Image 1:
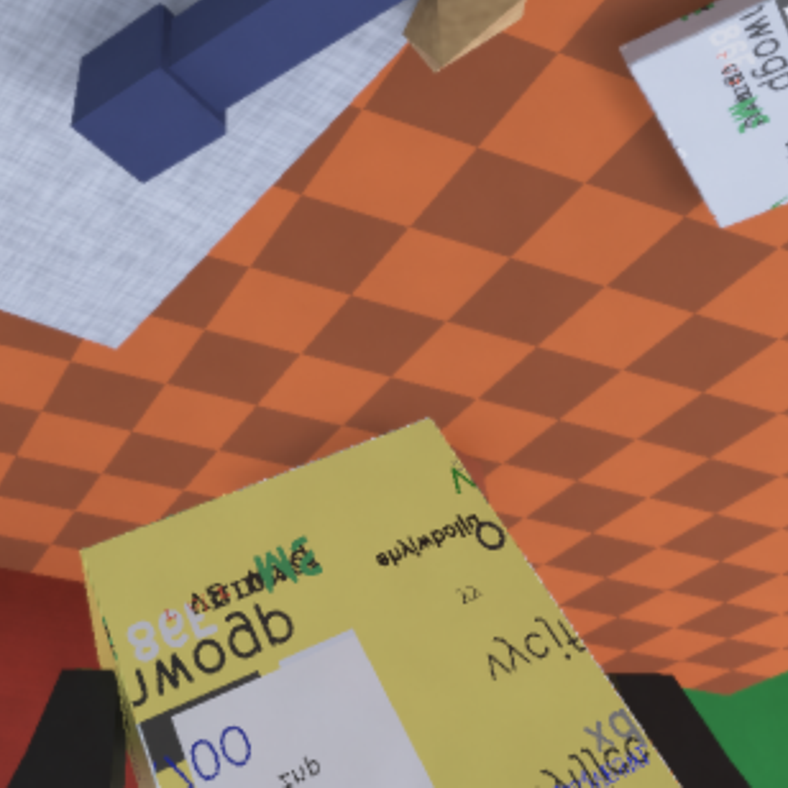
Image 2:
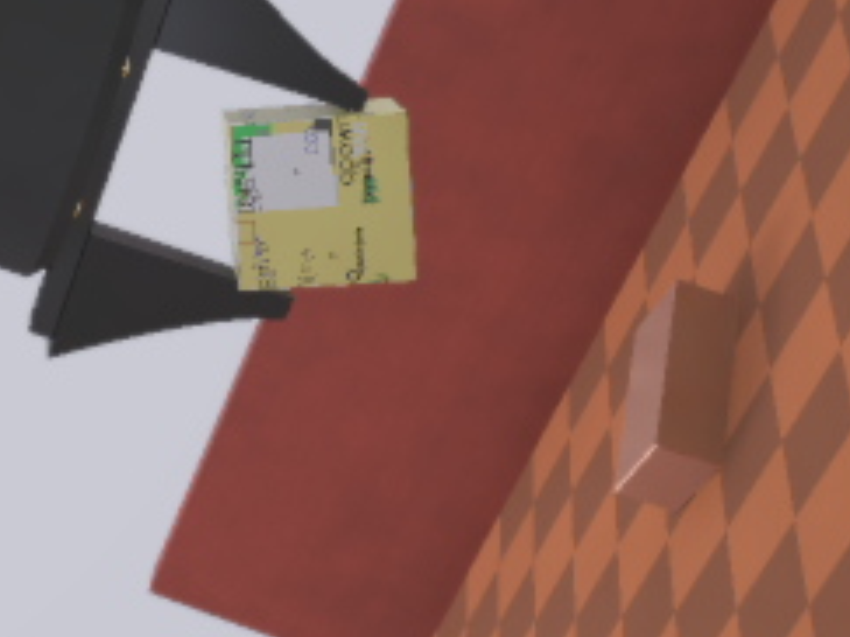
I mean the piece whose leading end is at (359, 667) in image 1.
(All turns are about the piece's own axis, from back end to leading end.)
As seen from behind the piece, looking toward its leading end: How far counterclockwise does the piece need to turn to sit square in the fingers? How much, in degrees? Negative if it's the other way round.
23
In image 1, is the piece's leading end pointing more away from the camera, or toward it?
toward
